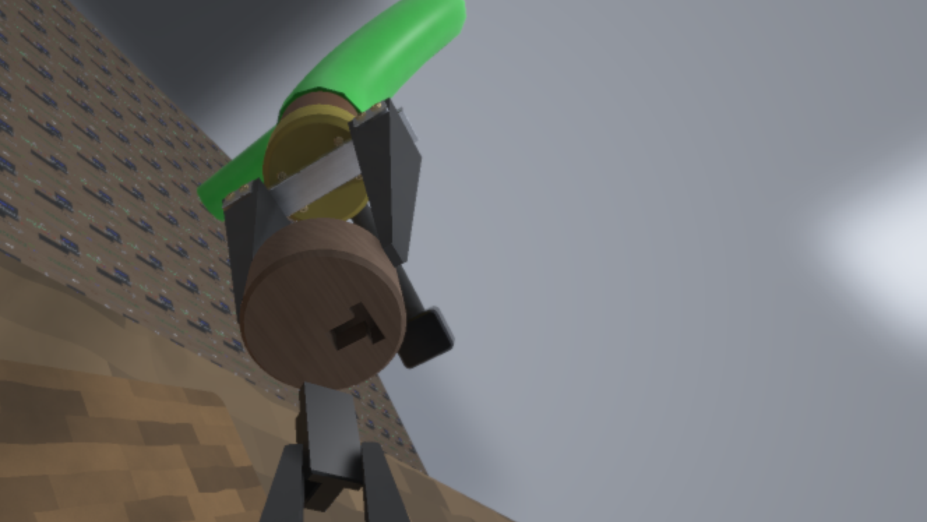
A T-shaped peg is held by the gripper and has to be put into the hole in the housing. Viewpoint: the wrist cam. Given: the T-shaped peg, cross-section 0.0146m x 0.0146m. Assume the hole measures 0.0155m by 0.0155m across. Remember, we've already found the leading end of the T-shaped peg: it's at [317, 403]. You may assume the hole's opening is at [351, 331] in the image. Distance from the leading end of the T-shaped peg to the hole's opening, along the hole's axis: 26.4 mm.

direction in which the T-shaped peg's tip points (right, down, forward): [-0.09, -0.62, 0.78]
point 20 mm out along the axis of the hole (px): [355, 369]
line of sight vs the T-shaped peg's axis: 48°
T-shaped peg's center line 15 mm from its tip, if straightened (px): [316, 441]
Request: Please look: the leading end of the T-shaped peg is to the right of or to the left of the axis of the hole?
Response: left
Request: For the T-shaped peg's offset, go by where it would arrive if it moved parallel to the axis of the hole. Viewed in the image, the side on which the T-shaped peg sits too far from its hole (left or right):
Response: Left
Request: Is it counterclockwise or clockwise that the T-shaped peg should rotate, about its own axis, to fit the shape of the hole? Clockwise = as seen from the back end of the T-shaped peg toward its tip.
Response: clockwise
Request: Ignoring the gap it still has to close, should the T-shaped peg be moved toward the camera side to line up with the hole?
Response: Yes
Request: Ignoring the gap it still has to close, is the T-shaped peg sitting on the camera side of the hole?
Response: No
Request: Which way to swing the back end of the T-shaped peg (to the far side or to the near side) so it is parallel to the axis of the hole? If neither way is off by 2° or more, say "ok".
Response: near side
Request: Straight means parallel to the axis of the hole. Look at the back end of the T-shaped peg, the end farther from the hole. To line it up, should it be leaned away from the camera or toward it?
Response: Toward it
